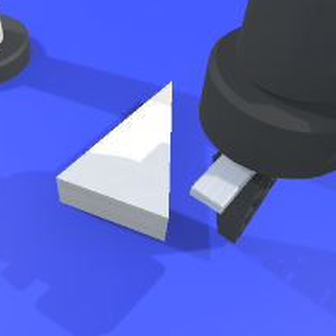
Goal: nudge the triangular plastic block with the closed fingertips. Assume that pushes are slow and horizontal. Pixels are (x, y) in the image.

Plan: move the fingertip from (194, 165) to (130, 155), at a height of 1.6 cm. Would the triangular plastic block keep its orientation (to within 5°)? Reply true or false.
false
